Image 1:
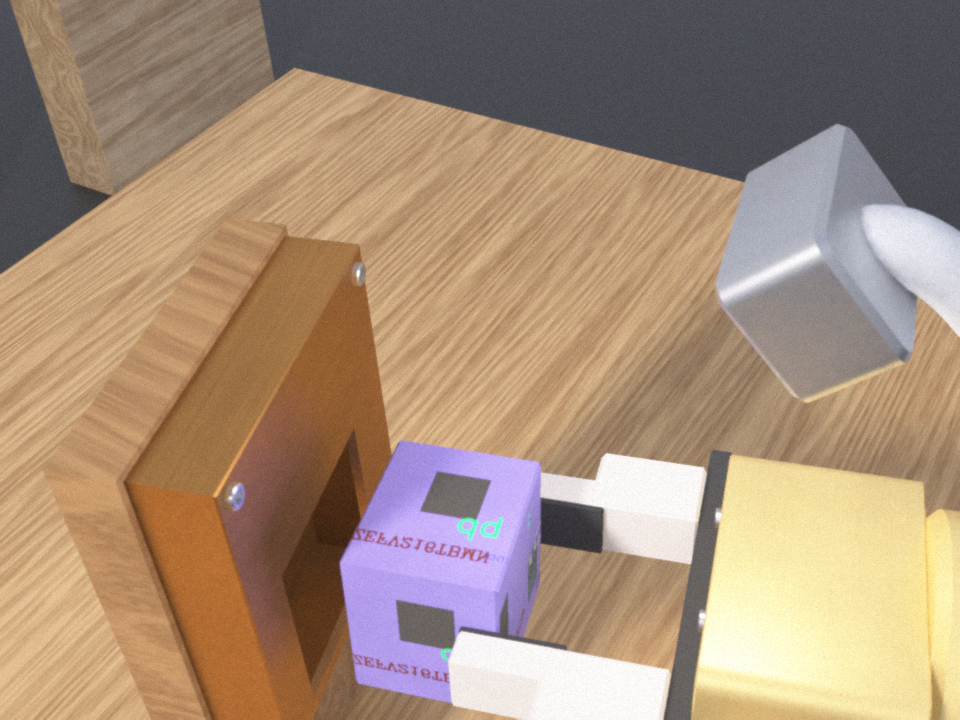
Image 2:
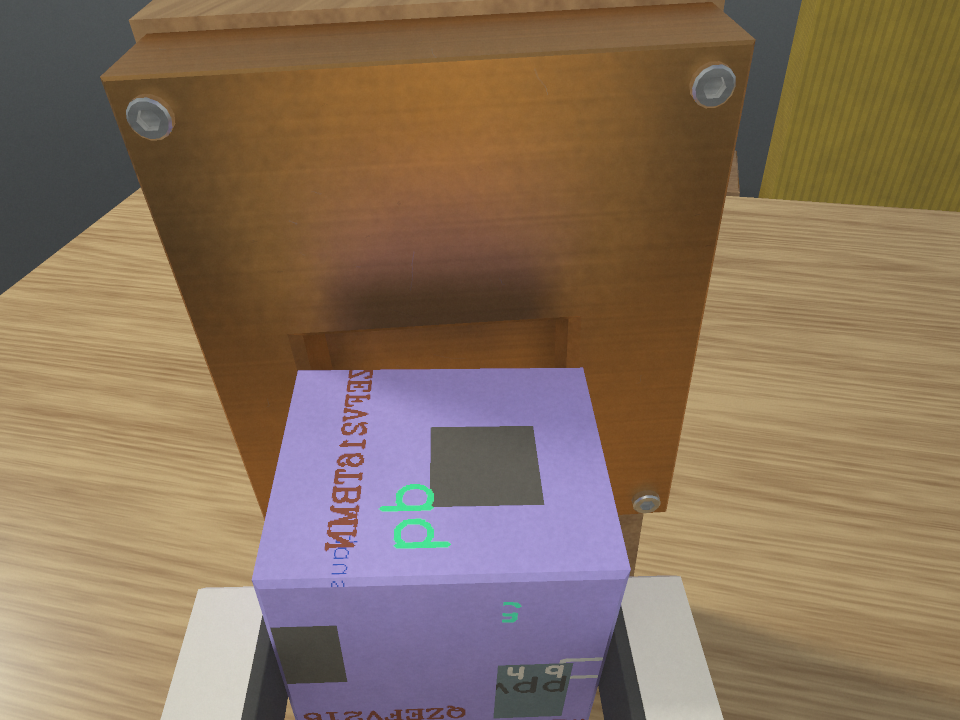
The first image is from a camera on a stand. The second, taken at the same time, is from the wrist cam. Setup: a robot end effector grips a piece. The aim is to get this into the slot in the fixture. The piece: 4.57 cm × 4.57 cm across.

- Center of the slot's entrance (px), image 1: (334, 562)
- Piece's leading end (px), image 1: (377, 559)
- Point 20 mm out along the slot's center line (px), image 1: (404, 575)
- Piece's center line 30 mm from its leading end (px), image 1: (486, 580)
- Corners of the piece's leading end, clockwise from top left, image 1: (397, 443), (407, 557), (356, 678), (339, 562)
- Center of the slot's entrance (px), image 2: (445, 429)
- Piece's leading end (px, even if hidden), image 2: (442, 461)
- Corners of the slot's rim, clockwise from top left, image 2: (300, 342), (569, 325), (562, 499), (344, 513)
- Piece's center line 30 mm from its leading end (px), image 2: (444, 611)
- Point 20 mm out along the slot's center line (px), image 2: (446, 508)
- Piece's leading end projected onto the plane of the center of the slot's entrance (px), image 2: (442, 411)
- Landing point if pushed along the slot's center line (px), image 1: (331, 551)
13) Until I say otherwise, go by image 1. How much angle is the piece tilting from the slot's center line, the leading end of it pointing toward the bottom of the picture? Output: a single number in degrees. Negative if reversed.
-1
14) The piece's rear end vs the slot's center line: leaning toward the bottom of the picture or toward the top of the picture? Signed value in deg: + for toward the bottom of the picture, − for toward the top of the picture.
1
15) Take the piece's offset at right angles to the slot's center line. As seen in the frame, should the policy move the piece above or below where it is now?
Below
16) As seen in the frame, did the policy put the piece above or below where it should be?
Above
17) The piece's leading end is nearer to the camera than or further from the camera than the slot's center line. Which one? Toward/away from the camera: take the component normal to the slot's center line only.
Nearer
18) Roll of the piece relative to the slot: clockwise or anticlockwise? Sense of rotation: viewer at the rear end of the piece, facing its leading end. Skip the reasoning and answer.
Clockwise
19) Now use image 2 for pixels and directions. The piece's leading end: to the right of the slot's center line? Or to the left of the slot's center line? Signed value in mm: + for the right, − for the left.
-0.6
